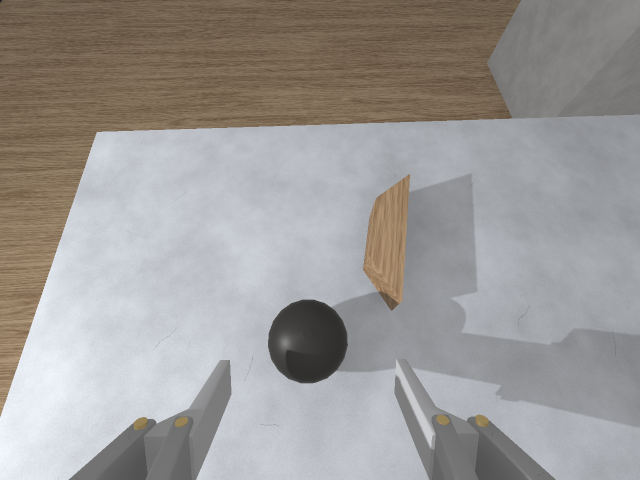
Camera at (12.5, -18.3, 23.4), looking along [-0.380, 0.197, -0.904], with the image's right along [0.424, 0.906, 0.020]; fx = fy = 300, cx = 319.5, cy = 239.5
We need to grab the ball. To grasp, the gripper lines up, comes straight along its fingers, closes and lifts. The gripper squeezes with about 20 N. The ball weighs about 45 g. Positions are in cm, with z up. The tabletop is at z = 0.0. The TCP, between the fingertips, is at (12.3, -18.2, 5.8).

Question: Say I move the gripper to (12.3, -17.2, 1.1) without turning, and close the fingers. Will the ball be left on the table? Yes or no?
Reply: Yes
